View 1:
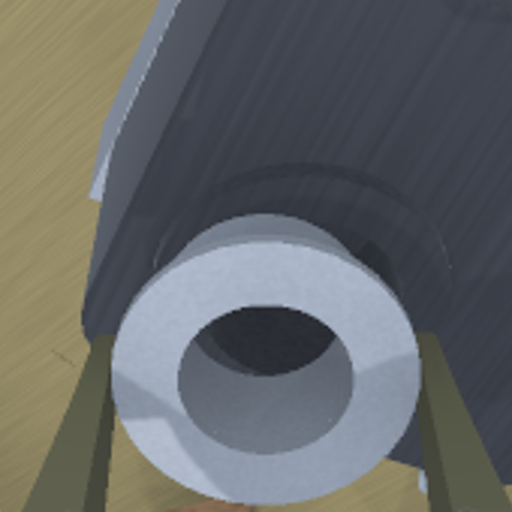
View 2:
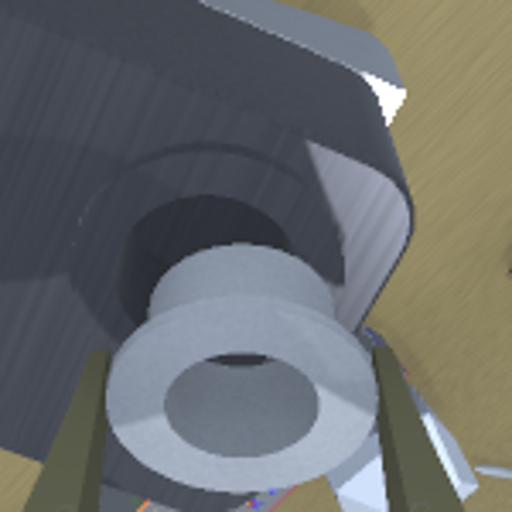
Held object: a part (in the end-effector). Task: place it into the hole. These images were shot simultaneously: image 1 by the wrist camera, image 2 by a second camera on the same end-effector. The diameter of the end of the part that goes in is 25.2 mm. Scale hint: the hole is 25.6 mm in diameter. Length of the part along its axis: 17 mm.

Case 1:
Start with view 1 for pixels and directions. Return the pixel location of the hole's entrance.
(301, 303)

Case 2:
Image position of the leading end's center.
(264, 308)

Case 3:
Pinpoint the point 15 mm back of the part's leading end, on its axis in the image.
(265, 373)

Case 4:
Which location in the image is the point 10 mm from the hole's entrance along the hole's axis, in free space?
(304, 356)

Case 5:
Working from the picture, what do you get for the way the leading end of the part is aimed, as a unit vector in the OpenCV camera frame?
[-0.03, -0.41, 0.91]

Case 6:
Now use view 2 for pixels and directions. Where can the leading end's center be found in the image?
(241, 316)

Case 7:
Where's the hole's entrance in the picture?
(207, 278)

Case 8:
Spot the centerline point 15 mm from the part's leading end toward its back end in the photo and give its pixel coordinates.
(241, 397)

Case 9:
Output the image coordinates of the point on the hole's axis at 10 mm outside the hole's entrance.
(205, 317)

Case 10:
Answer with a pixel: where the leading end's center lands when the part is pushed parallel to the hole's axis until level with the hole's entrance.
(241, 298)

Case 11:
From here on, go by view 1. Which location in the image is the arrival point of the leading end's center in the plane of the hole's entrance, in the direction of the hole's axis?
(264, 284)

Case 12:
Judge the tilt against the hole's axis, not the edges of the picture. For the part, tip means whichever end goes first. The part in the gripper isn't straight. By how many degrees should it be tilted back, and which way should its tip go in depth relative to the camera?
11°, tip toward the camera

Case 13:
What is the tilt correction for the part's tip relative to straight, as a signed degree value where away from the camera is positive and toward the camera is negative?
-11°

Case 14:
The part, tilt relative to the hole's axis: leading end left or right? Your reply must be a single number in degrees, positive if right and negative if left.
-1

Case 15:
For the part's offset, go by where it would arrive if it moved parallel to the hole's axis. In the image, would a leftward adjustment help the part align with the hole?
No

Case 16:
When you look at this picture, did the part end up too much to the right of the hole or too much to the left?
left

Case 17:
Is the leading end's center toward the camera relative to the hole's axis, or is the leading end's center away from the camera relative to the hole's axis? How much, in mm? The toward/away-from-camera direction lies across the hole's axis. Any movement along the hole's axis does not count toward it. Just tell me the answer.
Toward, 3.3 mm

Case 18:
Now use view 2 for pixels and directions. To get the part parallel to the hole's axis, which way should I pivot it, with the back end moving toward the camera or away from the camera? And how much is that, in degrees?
Toward, 11 degrees

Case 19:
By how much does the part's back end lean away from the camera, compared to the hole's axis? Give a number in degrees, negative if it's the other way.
11
